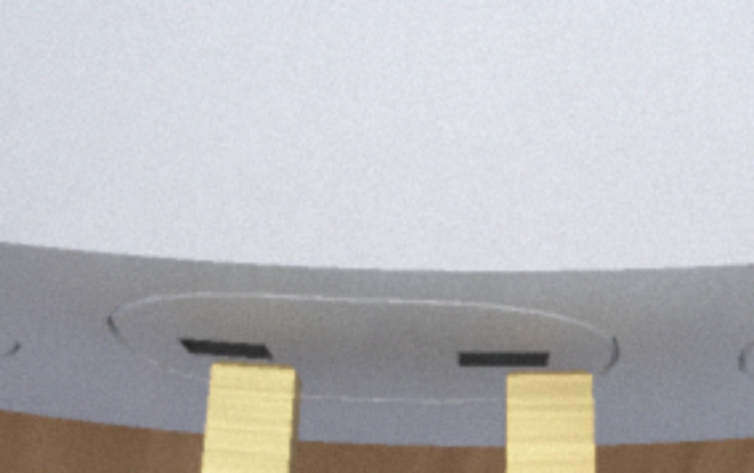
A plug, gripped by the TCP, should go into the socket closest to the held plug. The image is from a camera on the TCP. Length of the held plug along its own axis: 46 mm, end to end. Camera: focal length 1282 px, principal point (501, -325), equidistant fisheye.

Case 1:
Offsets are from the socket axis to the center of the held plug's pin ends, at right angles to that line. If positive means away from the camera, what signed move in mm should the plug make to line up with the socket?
+3.9 mm

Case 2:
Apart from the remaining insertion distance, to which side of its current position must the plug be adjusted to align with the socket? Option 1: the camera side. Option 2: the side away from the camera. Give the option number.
2

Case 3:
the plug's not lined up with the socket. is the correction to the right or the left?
to the left
